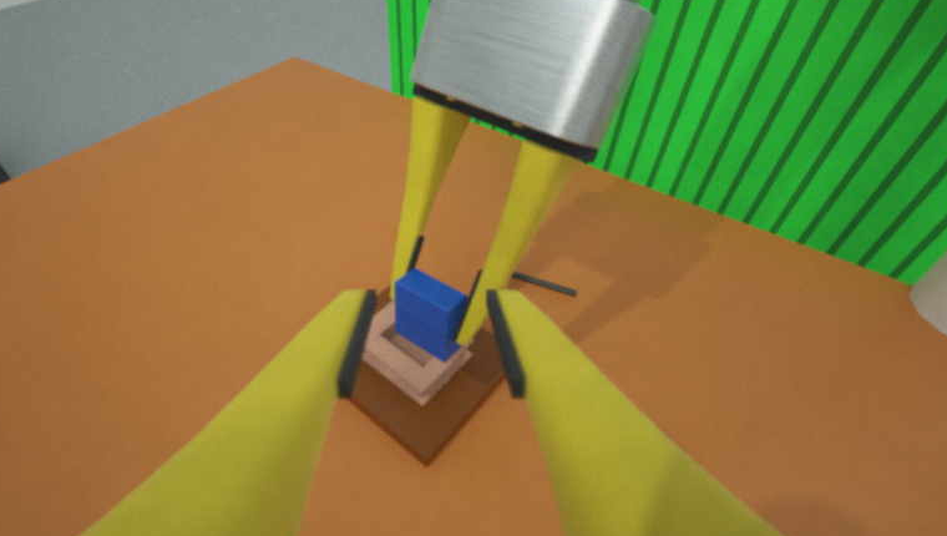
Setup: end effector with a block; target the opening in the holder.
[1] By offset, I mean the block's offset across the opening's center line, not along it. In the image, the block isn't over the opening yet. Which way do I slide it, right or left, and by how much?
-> Left, 10.2 mm

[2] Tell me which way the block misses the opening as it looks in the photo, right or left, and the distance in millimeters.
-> Right, 10.2 millimeters

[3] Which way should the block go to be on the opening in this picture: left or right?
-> left

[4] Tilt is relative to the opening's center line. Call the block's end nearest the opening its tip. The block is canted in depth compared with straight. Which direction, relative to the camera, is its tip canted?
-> Toward the camera

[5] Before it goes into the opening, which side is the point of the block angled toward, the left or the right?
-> It's angled toward the left.

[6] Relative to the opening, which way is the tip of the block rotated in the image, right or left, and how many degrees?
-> Left, 2 degrees

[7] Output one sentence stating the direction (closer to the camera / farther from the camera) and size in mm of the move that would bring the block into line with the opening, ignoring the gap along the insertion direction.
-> Move it 27.5 mm farther from the camera.
